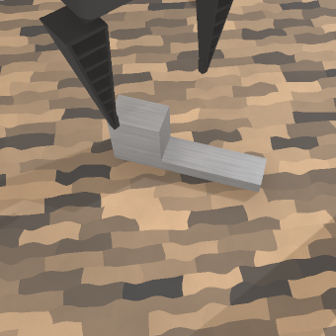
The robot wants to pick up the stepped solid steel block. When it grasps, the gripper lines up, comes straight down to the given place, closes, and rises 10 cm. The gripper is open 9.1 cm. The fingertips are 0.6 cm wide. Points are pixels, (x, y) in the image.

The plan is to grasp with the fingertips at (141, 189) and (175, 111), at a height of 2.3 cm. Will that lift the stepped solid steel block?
Yes.
